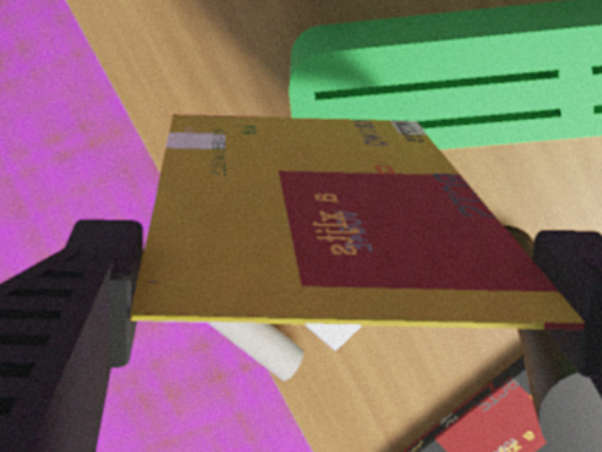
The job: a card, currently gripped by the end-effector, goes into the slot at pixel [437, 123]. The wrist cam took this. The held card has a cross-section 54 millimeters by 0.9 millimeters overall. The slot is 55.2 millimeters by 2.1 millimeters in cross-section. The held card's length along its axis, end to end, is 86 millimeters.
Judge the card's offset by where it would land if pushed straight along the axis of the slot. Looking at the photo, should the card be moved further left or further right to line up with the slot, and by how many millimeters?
Further right, 31 mm
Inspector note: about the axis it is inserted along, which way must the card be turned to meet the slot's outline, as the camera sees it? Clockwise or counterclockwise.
counterclockwise
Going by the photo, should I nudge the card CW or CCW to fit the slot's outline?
Nudge it 8° CCW.
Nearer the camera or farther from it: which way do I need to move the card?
Farther from it.
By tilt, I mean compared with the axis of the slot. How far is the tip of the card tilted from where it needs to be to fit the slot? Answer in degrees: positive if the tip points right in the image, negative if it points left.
-5°
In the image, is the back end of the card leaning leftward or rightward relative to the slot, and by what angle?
Rightward, 5°
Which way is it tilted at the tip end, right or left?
left
